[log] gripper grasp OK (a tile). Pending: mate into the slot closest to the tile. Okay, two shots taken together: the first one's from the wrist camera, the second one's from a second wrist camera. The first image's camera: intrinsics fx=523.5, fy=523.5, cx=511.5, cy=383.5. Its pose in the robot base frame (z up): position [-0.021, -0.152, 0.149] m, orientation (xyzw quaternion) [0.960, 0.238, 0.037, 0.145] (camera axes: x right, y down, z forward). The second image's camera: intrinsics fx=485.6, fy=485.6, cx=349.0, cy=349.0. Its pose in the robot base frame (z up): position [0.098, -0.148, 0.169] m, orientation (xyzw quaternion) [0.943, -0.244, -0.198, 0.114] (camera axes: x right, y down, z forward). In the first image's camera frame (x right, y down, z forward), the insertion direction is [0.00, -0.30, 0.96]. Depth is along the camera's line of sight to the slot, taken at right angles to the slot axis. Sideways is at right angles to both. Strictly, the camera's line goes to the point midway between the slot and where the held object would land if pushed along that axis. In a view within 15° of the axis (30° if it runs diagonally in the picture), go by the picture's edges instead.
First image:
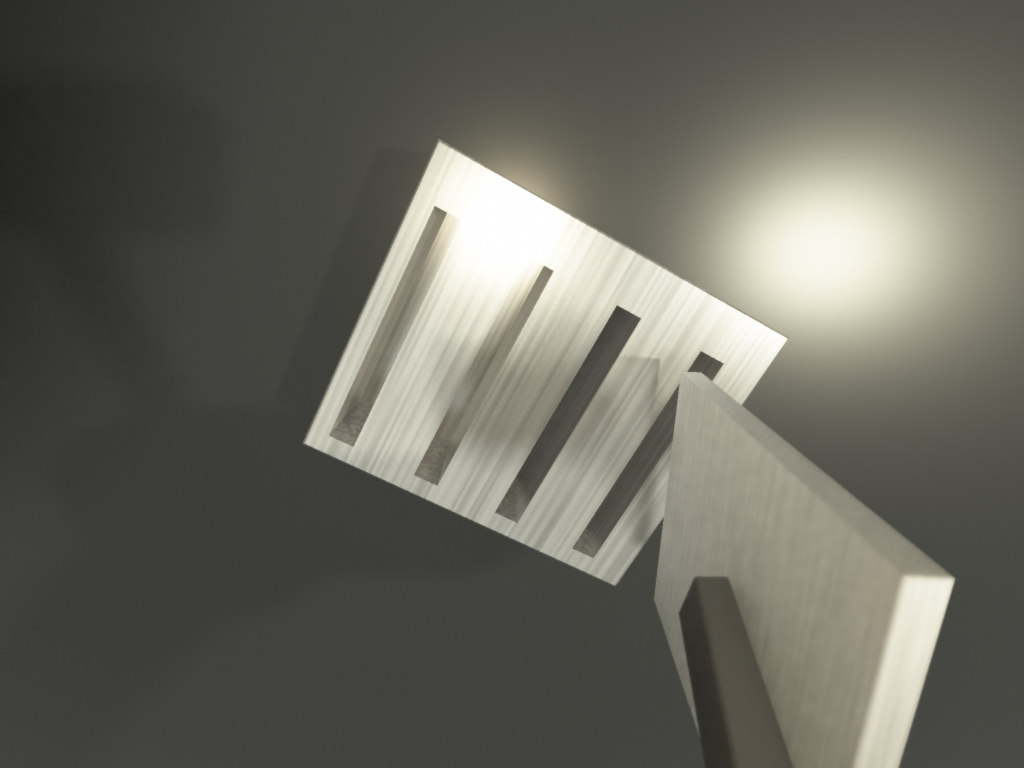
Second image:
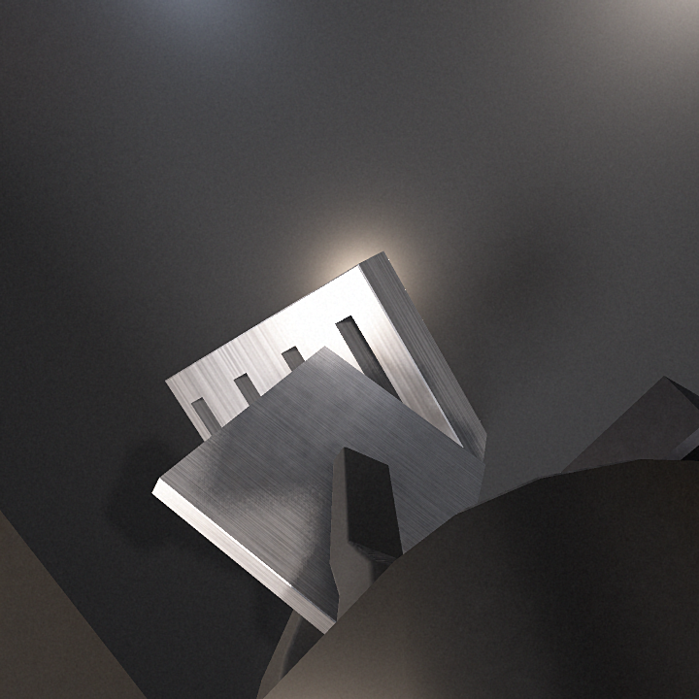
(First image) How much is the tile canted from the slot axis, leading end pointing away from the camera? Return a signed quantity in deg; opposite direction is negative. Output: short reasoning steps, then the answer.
If it were straight, the tile would be seen about 33° from end-on
It's seen about 31° from end-on
Its back end leans 33 - 31 = 2° nearer to the camera, so its leading end points further from the camera
Answer: 2
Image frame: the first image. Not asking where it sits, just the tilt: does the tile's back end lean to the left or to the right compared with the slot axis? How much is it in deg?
1 degree left
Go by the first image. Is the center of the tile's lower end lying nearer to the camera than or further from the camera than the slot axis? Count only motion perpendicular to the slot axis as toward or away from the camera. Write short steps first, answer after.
The first image: leading end at [675, 493], slot at [643, 461]
The second image: leading end at [399, 408], slot at [390, 400]
Let g be the gap along the axis, d the offset away from the first image's camera, and s the offset to the right in the first image
s ≈ 2.7 mm
In the first image it looks 9.6 mm out along the axis: 0.49 g + 0.87 d - 0.02 s = 9.6
In the second image it looks 0.5 mm out along the axis: 0.47 g - 0.41 d - 0.78 s = 0.5
Solving: g = 10.2 mm, d = 5.3 mm
Answer: further
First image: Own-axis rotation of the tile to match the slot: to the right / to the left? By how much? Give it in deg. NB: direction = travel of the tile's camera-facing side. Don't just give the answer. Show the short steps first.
Across its leading end, its midline runs from [666, 492] to [685, 493]
Matched to the slot, that would run from [667, 488] to [683, 497]
So it's rolled about 26° to the left
Answer: 26 degrees right
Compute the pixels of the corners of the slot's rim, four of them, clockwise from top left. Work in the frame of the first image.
[700, 350], [724, 363], [593, 558], [572, 548]
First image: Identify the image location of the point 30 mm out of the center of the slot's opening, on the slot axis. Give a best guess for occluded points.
[681, 528]
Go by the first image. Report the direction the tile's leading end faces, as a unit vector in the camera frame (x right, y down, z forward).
[0.04, -0.27, 0.96]
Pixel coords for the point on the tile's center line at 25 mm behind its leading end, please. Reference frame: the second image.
[373, 451]
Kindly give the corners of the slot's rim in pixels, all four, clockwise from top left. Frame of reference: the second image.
[334, 323], [351, 314], [444, 474], [427, 480]
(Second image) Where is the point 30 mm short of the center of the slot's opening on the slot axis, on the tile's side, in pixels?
[363, 446]
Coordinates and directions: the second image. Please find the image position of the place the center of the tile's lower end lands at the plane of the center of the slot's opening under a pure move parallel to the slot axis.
[407, 394]
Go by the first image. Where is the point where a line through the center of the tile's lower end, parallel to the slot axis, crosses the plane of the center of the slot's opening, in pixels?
[663, 472]
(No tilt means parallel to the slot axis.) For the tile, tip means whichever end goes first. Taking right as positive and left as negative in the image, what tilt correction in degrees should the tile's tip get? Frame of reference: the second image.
-2°
